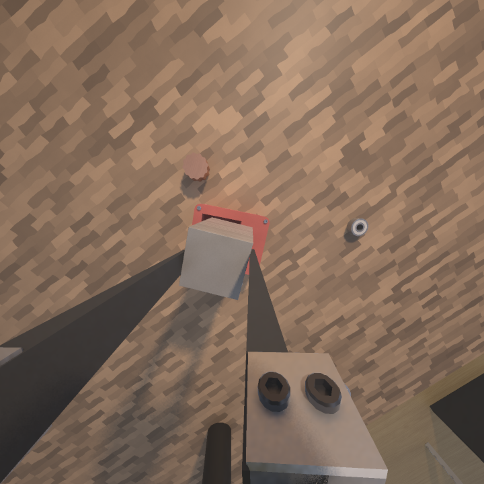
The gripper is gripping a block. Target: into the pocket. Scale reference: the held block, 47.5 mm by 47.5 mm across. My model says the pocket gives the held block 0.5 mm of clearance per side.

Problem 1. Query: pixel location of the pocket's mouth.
[218, 236]

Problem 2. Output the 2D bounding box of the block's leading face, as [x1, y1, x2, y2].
[204, 217, 252, 265]

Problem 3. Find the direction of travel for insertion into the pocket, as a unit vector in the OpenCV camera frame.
[-0.06, -0.20, 0.98]

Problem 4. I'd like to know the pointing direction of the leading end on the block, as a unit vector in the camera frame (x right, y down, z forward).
[0.05, -0.23, 0.97]

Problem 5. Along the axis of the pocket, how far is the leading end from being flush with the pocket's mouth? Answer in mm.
Hard to tell from nearly end-on: roughly 1 to 23 mm. A look from the side would help.

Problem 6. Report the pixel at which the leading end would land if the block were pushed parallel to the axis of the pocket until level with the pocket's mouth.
[228, 239]

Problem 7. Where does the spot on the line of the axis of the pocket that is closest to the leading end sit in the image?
[218, 238]

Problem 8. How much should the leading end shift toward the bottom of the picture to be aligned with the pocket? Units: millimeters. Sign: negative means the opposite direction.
-4.0

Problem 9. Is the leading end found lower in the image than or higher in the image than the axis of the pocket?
lower

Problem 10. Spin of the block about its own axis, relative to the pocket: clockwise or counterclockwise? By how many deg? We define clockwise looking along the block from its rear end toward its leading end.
clockwise, 2 degrees

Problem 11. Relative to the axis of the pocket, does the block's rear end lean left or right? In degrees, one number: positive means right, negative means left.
-7

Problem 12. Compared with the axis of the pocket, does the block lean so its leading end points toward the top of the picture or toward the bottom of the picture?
up

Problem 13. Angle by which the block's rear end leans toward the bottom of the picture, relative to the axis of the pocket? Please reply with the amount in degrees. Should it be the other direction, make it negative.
2

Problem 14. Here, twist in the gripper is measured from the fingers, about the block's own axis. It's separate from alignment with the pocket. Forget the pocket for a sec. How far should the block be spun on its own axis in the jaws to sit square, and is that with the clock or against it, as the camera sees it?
16 degrees against the clock
